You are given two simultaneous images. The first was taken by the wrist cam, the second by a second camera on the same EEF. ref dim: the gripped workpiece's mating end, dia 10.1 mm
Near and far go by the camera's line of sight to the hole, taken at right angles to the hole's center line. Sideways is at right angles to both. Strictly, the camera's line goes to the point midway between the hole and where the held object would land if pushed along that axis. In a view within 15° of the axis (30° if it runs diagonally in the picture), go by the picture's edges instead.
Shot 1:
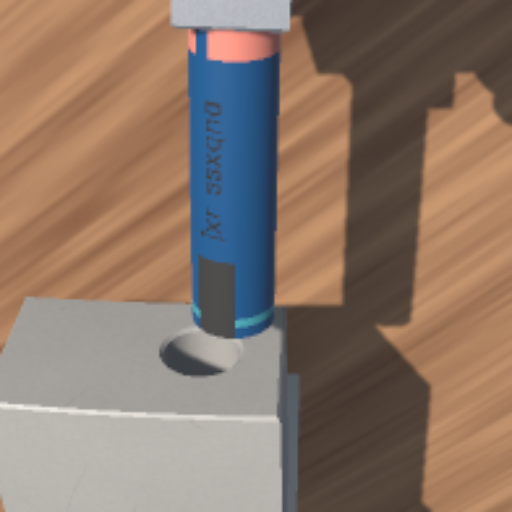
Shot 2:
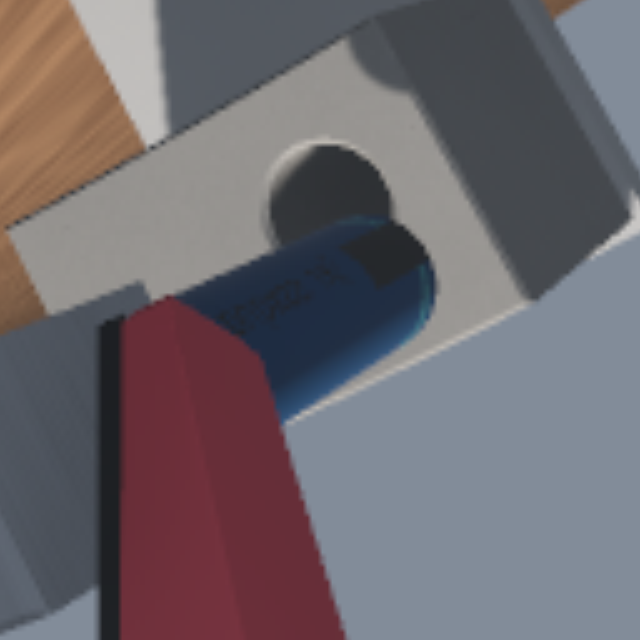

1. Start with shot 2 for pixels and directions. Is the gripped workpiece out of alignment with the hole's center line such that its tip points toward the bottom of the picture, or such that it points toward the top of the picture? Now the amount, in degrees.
down, 1°
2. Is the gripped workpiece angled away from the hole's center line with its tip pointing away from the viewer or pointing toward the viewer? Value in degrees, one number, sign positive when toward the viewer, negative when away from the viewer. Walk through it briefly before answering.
If it were straight, the gripped workpiece would be seen about 26° from end-on
It's seen about 24° from end-on
Its tail end leans 26 - 24 = 2° toward the viewer, so its tip points away from the viewer
=> -2
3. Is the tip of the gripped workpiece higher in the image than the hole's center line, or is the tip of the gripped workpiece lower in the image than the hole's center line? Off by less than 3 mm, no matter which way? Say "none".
lower
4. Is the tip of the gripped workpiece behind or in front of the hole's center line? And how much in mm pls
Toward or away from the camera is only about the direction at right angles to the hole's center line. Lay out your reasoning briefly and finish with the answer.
Shot 2: tip at (368,283), hole at (327,210)
Shot 1: tip at (233,315), hole at (201,350)
Let g be the gap along the axis, d the offset away from shot 2's camera, and s the offset downward in shot 2
s ≈ 6.3 mm
In shot 2 it looks -0.3 mm out along the axis: 0.43 g + 0.9 d - 0.04 s = -0.3
In shot 1 it looks 4.1 mm out along the axis: 0.8 g + 0.08 d - 0.6 s = 4.1
Solving: g = 10.3 mm, d = -5.0 mm
=> in front, 5.0 mm
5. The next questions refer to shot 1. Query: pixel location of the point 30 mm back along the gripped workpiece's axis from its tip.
(234,90)
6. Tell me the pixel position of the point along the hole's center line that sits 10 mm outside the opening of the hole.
(197,289)
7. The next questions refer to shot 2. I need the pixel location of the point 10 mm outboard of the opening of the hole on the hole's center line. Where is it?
(272,237)
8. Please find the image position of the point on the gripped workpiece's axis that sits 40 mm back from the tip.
(96,430)
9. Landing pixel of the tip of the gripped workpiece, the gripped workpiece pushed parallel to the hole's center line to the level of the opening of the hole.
(420,251)
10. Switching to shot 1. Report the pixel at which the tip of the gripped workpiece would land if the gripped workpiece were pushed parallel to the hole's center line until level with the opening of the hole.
(236,380)
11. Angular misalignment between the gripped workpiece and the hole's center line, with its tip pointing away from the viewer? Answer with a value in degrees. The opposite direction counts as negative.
-1
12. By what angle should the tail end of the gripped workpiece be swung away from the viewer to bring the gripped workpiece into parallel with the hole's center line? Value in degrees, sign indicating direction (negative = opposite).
-1
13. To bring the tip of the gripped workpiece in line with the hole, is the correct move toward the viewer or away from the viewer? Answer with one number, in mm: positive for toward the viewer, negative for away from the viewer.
-6.8
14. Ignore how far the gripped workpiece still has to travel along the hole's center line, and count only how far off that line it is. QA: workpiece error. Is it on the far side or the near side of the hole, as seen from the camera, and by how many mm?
Near side, 6.8 mm
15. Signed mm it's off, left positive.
-4.4 mm
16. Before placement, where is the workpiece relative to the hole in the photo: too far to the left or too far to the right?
It's too far to the right.
